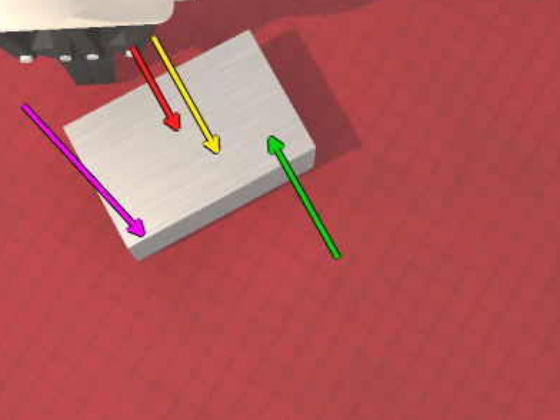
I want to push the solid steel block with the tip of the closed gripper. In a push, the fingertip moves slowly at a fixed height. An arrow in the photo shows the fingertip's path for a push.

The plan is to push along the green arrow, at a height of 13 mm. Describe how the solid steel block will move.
It slides, and turns counterclockwise by about 25° (seen from above).
